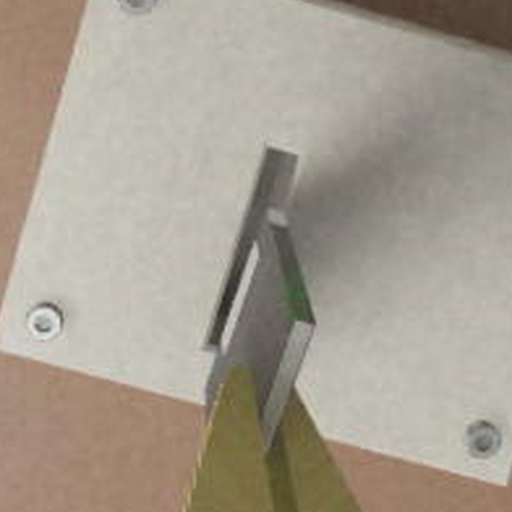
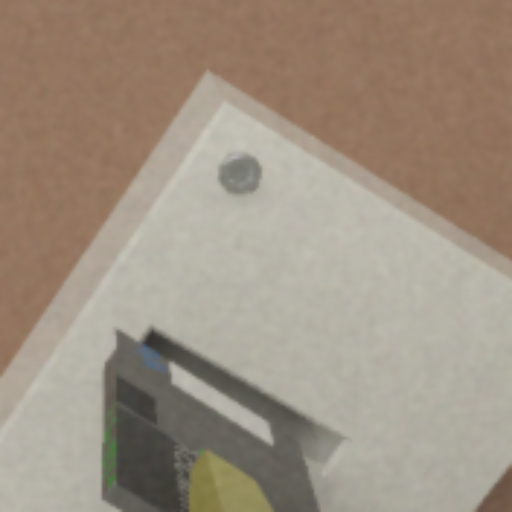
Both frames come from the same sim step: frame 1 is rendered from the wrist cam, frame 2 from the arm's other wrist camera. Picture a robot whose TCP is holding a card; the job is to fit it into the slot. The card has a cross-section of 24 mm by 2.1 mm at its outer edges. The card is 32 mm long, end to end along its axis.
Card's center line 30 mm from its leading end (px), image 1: [261, 427]
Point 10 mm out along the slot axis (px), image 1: [260, 279]
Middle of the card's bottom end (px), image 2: [202, 392]

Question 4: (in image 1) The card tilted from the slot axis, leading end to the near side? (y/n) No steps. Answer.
Yes

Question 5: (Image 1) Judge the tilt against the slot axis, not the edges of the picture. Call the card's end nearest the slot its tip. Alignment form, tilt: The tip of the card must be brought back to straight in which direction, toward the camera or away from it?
The tip must be brought back 2.7° away from the camera.
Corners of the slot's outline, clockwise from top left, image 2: [152, 331], [345, 442], [324, 469], [132, 360]
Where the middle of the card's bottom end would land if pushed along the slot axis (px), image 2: [199, 380]
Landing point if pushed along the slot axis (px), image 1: [241, 293]
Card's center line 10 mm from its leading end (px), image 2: [209, 436]
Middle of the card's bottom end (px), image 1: [243, 301]
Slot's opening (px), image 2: [240, 402]
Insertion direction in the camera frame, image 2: [-0.07, -0.25, 0.97]

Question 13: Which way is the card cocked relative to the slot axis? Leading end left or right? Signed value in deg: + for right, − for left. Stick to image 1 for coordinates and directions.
1.0
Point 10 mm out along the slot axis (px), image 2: [254, 447]
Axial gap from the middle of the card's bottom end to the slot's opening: 2.9 mm
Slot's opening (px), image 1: [253, 252]

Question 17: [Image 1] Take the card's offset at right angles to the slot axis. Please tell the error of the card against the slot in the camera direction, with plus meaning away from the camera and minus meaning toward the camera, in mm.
+4.7 mm

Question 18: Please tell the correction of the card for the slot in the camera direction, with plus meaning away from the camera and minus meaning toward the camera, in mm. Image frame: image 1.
-4.7 mm

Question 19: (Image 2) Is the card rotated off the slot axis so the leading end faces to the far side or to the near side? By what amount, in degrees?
Far side, 1.8°
